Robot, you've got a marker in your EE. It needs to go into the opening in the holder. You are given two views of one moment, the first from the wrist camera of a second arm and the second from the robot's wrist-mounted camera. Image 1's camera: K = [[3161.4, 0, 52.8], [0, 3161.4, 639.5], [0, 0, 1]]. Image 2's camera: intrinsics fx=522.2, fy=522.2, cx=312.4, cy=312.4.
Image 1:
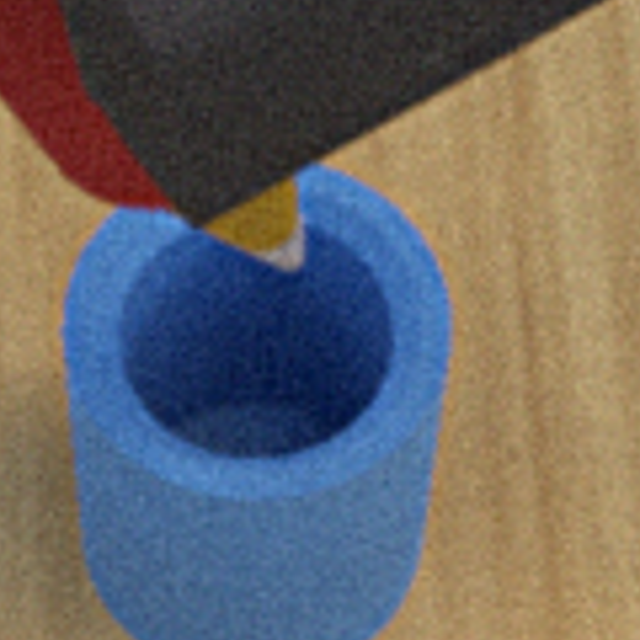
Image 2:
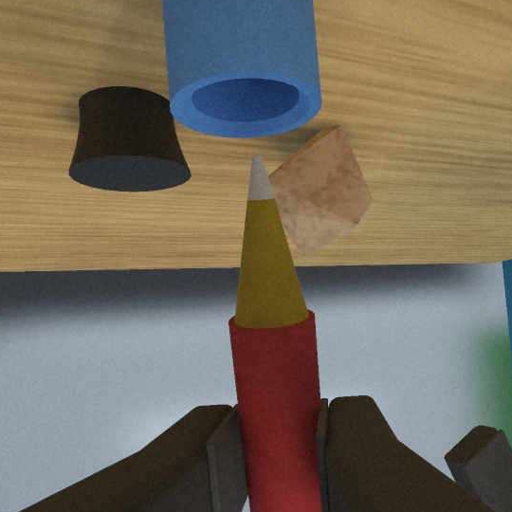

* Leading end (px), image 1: [290, 257]
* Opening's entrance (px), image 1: [256, 323]
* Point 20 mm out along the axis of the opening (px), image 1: [260, 157]
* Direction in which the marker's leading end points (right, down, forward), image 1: [0.31, 0.24, 0.92]
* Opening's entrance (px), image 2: [247, 109]
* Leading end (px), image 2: [257, 156]
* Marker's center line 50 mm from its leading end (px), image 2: [282, 436]
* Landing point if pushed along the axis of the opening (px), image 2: [252, 104]
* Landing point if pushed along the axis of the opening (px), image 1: [287, 324]
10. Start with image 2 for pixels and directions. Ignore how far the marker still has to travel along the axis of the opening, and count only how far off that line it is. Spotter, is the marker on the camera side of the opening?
Yes
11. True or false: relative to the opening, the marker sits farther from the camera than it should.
False
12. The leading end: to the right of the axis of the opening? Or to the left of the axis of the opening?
Right
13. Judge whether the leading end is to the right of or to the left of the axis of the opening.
Right
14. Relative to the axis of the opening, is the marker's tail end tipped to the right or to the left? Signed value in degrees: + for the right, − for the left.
0.7
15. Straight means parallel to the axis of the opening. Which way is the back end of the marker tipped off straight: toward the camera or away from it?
The back end is tipped away from the camera.
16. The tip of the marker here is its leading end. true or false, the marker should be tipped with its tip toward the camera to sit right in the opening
false
